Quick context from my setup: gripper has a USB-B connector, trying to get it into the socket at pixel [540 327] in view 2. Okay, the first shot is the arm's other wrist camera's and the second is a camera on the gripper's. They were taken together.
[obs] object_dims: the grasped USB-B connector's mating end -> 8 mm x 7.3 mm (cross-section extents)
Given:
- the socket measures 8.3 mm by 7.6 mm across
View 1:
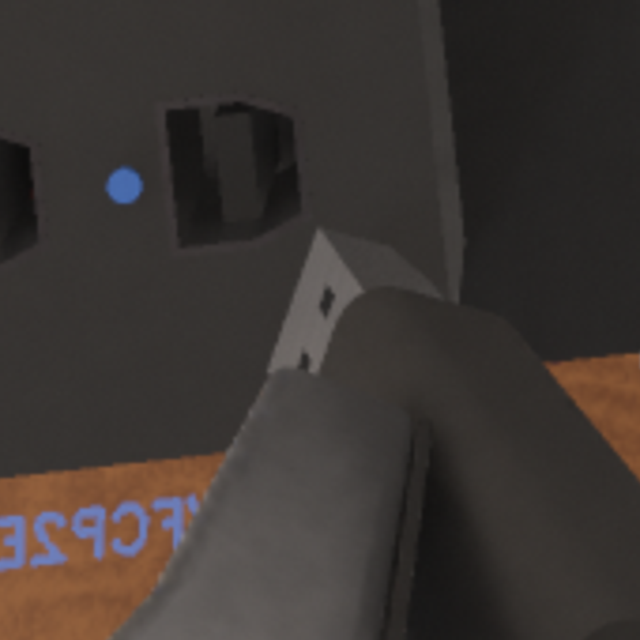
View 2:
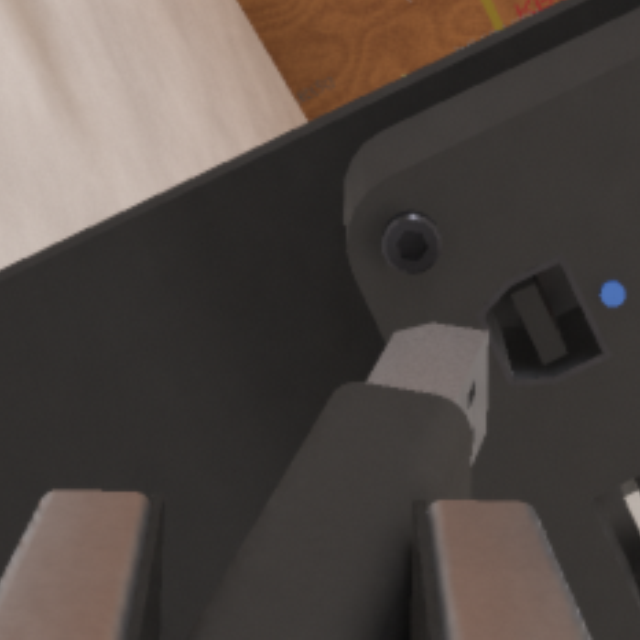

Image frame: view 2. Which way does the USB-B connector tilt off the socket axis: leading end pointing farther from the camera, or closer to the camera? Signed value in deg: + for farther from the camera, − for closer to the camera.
-3
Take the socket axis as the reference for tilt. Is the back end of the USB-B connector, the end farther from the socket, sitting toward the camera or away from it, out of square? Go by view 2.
Away from it
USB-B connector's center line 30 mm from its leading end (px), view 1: (510, 546)
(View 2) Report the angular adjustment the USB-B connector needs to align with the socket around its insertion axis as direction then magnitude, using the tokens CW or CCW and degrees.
CCW 27
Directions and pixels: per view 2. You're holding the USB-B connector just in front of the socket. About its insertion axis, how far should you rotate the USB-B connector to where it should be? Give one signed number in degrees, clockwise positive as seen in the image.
-27°
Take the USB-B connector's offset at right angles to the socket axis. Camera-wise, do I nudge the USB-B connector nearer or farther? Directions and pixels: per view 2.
farther
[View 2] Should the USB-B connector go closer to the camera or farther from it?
Farther
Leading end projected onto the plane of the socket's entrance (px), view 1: (369, 235)
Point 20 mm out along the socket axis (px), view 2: (570, 426)
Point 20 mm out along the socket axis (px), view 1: (185, 297)
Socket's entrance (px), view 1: (234, 171)
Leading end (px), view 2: (441, 372)
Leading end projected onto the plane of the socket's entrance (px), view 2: (432, 316)
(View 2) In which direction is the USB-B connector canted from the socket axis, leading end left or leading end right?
Right
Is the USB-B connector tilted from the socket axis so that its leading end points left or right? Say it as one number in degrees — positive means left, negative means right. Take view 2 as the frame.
-19
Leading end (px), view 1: (352, 313)
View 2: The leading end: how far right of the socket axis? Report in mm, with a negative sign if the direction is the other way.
-8.4
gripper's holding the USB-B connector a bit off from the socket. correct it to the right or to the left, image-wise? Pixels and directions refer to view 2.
to the right
